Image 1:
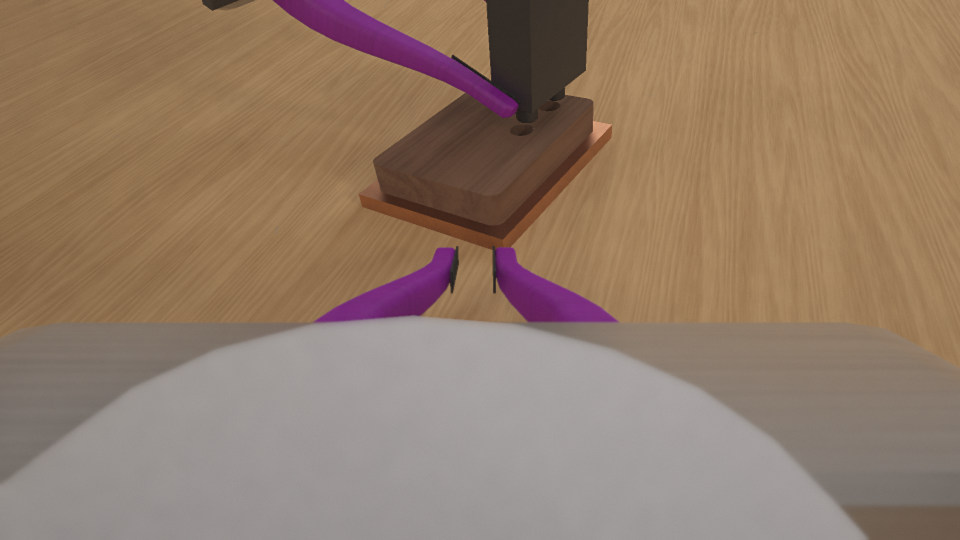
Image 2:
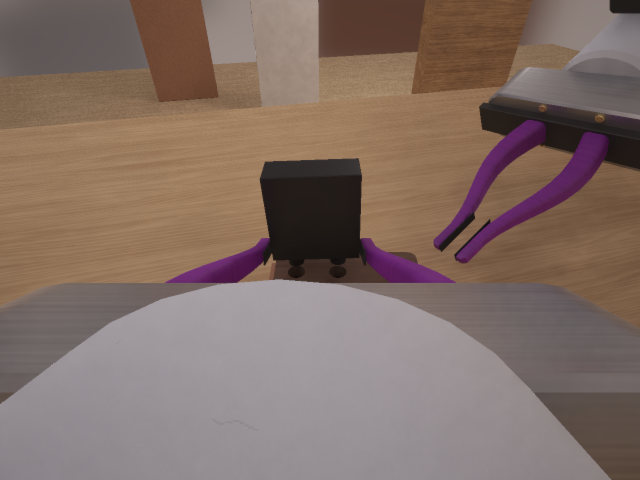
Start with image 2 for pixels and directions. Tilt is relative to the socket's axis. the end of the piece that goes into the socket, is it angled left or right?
right
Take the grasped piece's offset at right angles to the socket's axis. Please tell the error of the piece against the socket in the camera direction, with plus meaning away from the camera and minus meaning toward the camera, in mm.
+3 mm
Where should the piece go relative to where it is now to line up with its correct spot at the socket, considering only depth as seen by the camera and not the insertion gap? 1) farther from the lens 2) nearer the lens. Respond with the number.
2
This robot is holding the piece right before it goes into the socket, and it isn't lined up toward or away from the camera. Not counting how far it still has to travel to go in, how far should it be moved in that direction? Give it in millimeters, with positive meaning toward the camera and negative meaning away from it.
+3 mm
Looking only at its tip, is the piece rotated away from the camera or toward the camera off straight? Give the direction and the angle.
Toward the camera, 2°
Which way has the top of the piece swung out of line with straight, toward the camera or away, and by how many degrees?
Away from the camera, 2°
